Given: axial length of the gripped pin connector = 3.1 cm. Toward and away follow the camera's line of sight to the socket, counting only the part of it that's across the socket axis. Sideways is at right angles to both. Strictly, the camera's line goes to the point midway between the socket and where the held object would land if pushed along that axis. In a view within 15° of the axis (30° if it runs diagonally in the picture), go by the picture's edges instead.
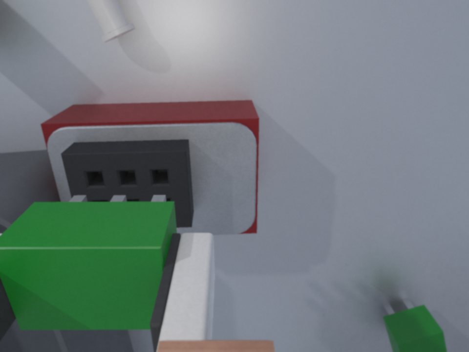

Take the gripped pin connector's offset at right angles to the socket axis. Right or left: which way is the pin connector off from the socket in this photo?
It's off to the right.
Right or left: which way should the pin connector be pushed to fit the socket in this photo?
It should be pushed to the left.
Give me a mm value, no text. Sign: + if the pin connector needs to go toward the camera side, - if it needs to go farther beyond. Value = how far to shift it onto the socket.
-5
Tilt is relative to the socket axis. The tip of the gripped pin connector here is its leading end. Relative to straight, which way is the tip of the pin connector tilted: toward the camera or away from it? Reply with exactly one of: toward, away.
toward
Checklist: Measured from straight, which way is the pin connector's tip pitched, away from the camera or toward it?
The tip is pitched 2° toward the camera.
